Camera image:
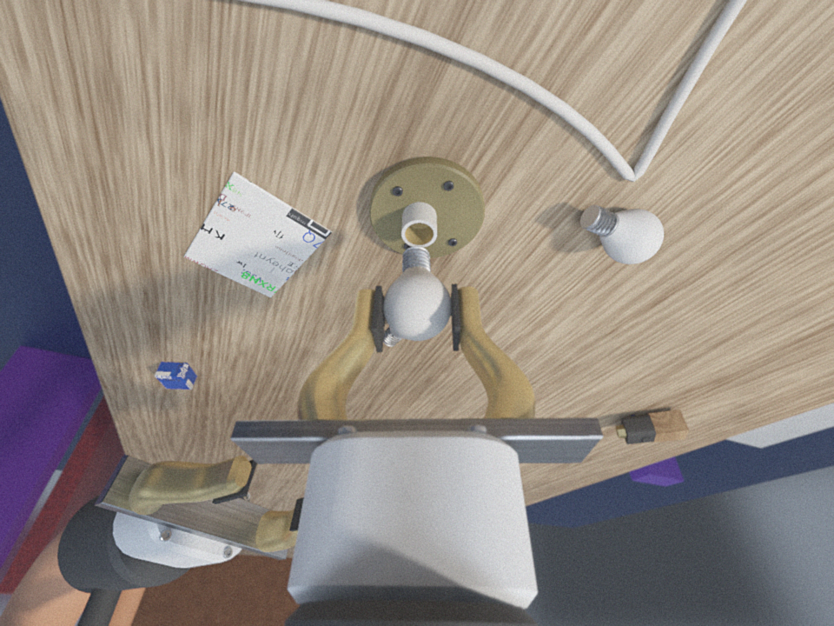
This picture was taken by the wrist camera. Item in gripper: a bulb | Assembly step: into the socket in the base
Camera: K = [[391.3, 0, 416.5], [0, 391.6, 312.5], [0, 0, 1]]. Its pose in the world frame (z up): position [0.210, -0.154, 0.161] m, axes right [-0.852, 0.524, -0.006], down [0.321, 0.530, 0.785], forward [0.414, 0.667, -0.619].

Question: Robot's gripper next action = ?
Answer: Tilt the bulb's tail end 2° toward the camera, pivoting on its leading end. Shift the bulb 1.4 mm right and 2.6 mm away from the camera. Then push it straight in.

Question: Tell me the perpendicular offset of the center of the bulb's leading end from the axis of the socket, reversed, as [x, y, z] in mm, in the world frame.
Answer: [0.1, 2.9, 0.0]

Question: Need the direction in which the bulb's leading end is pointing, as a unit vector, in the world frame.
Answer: [0.00, -0.05, -1.00]

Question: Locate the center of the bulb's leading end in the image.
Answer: (416, 255)

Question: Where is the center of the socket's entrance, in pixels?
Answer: (419, 234)

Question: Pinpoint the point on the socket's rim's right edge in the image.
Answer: (433, 234)

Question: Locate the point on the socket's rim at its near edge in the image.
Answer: (419, 222)

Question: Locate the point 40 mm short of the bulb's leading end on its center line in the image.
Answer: (418, 333)

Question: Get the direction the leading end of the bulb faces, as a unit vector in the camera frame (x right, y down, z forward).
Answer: [-0.02, -0.81, 0.59]

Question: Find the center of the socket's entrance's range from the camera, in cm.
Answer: 18.4 cm

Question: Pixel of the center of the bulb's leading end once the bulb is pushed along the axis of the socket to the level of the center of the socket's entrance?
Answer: (416, 229)
